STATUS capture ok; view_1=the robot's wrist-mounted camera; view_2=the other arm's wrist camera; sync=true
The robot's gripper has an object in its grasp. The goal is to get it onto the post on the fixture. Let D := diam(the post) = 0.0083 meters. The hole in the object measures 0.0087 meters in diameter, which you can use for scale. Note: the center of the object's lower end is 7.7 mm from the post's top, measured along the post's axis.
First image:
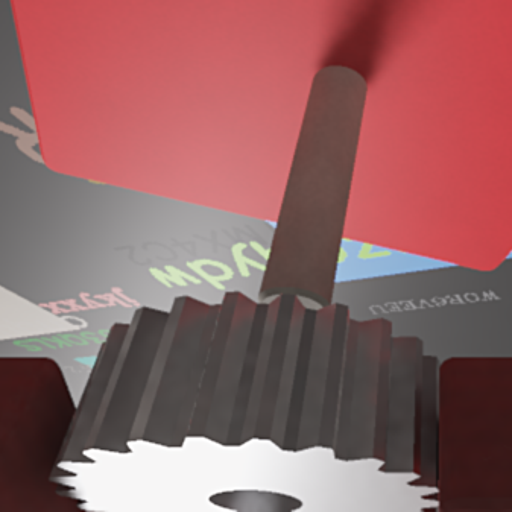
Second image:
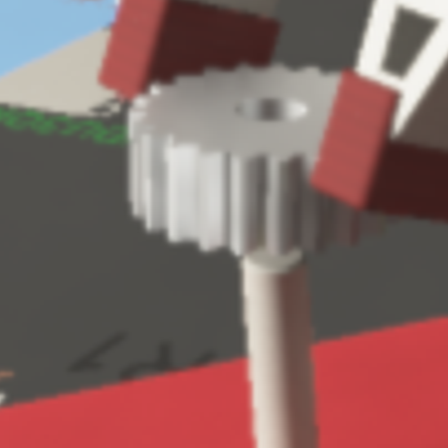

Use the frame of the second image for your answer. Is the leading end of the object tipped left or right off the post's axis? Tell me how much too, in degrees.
4.4° left

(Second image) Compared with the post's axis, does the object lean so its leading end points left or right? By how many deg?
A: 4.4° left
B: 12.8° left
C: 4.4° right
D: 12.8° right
A

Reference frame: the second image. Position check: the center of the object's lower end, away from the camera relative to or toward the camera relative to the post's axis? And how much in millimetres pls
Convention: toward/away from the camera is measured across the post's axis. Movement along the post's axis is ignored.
0 mm

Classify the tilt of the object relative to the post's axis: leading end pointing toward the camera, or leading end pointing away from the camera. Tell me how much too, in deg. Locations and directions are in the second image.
0.0°

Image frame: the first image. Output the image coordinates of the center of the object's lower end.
(278, 376)

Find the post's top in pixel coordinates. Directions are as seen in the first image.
(293, 308)

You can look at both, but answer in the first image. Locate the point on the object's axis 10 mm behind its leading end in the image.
(260, 478)

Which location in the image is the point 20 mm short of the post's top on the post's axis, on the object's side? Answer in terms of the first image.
(251, 506)

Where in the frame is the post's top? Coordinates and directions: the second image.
(274, 256)

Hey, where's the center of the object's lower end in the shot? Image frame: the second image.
(270, 200)

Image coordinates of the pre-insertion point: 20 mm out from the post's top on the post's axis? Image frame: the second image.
(263, 108)

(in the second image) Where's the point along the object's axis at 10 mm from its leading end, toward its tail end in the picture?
(270, 125)

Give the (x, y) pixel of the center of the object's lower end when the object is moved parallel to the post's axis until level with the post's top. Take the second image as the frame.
(274, 256)

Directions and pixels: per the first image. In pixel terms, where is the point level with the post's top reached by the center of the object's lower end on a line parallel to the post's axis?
(293, 308)
